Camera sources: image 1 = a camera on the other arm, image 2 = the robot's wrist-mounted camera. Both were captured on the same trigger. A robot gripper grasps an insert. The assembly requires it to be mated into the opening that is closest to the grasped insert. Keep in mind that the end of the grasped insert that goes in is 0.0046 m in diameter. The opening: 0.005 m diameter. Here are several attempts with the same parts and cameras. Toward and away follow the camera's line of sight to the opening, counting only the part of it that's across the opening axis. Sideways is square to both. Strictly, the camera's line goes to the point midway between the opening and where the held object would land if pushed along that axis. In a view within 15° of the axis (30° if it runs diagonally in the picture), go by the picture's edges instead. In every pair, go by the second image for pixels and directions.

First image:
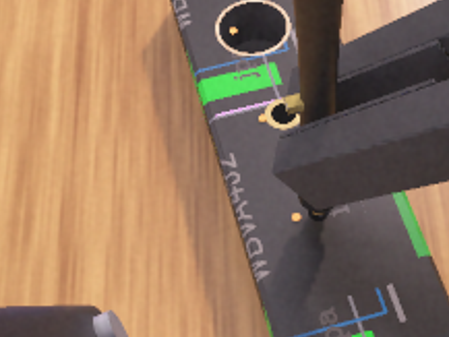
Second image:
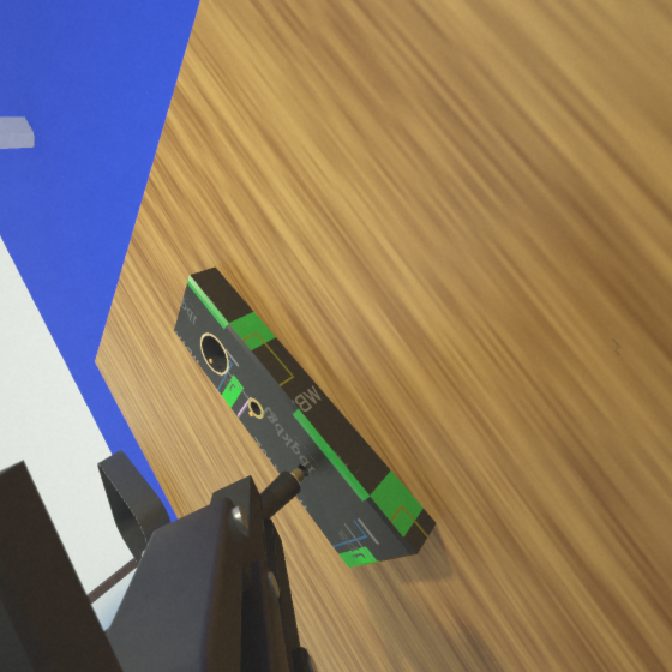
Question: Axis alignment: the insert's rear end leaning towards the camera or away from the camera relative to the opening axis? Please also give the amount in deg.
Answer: 0.2° towards
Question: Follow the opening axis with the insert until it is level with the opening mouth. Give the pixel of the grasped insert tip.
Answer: (303, 470)

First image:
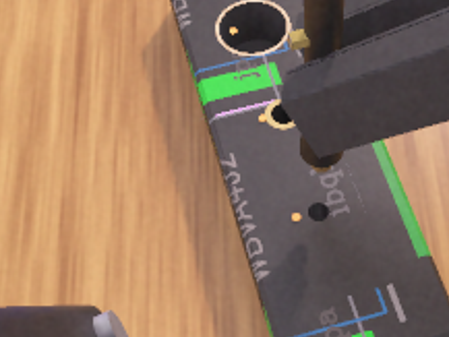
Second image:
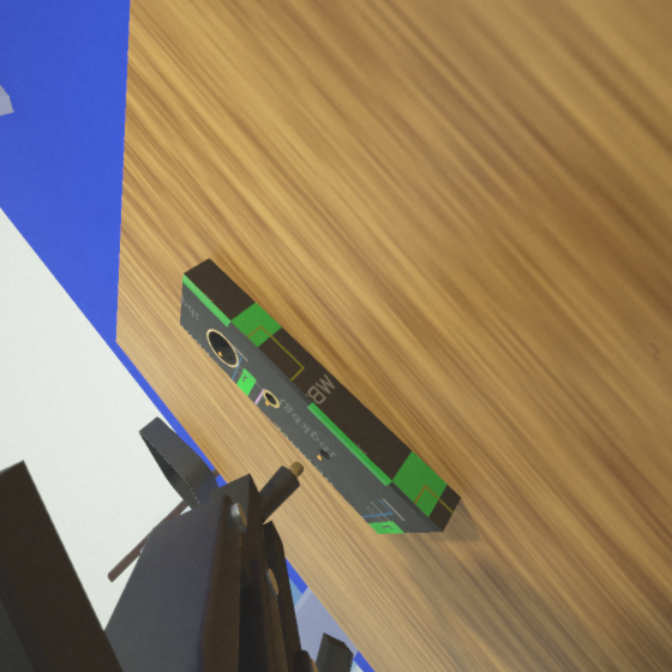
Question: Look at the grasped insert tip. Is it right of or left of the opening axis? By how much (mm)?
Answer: 4.2 mm left
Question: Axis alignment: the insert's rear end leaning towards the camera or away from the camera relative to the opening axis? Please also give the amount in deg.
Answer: 1.6° towards
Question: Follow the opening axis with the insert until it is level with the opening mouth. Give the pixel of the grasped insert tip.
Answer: (318, 444)

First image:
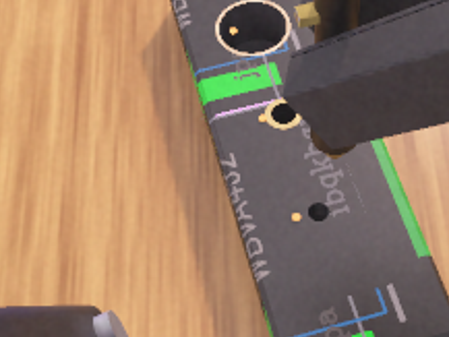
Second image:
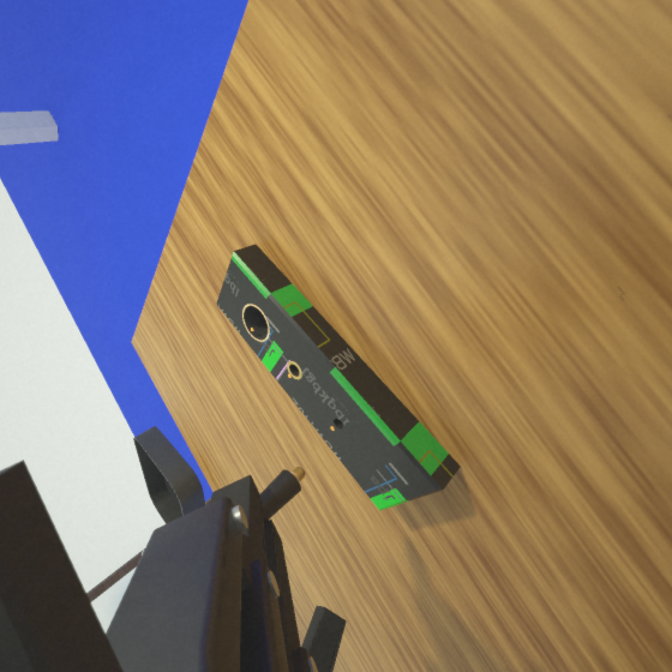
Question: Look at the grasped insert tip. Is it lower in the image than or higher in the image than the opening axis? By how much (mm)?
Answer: 4.4 mm lower
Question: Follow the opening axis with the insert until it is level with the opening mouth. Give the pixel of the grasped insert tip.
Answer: (348, 430)

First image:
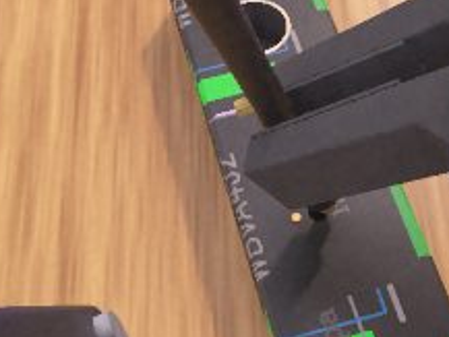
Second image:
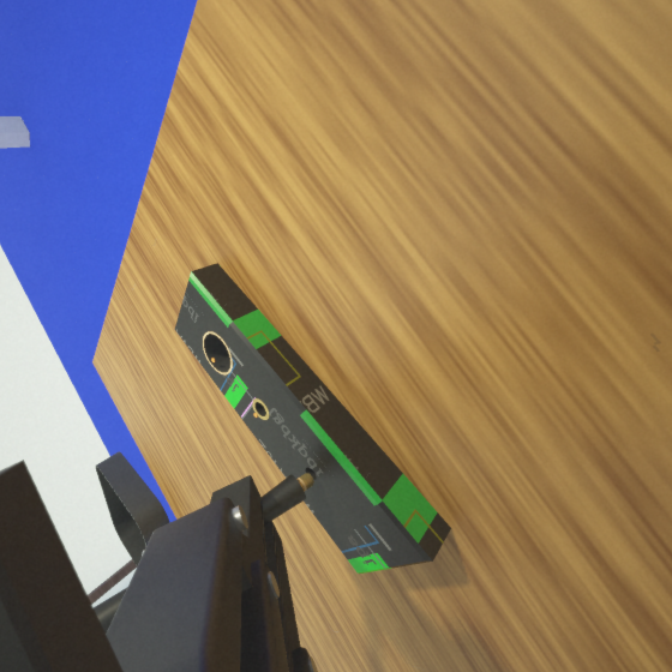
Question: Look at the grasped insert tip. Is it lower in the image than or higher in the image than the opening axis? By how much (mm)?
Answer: 1.1 mm lower
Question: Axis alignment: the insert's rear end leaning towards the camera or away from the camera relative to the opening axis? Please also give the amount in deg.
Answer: 15.6° away
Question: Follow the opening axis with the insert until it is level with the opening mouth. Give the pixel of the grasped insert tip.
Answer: (315, 473)

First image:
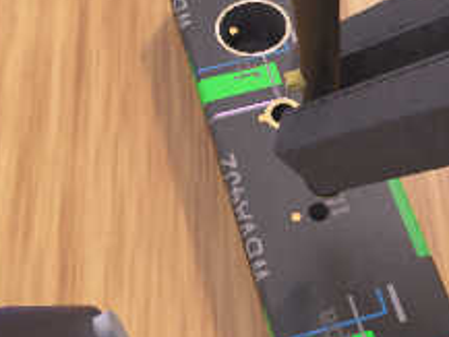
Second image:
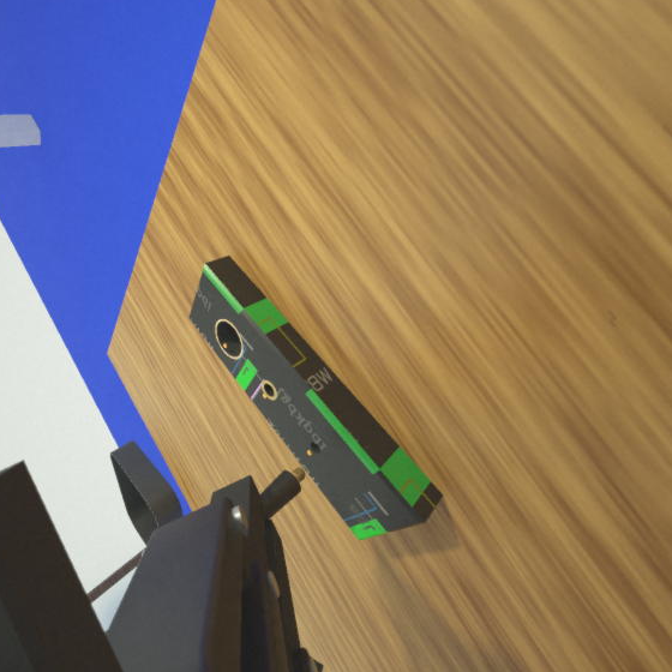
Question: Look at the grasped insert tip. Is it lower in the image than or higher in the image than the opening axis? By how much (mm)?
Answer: 3.0 mm lower
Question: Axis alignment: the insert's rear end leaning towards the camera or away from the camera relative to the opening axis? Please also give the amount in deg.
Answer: 2.4° away
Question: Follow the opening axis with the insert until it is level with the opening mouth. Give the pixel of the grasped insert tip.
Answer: (321, 453)

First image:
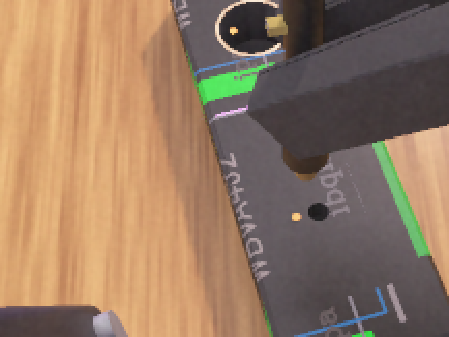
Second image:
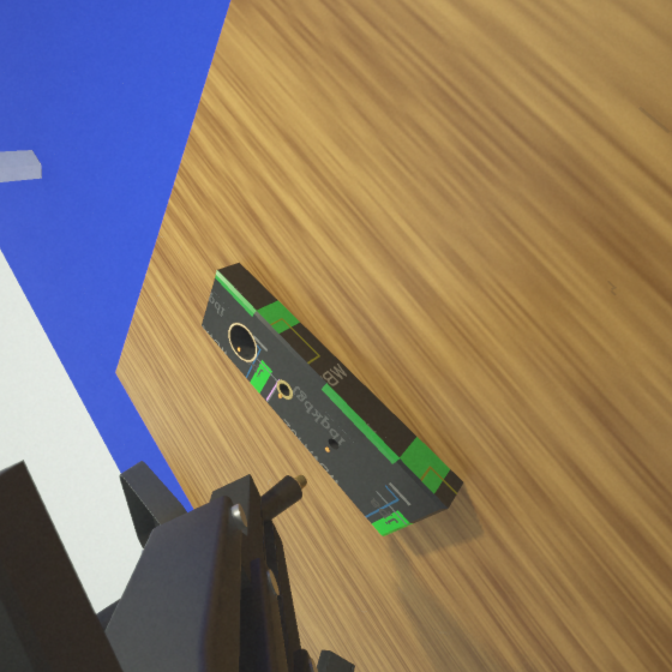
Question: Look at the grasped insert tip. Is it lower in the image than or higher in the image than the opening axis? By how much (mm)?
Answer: 1.8 mm lower
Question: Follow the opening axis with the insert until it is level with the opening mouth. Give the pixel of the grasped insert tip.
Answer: (333, 450)
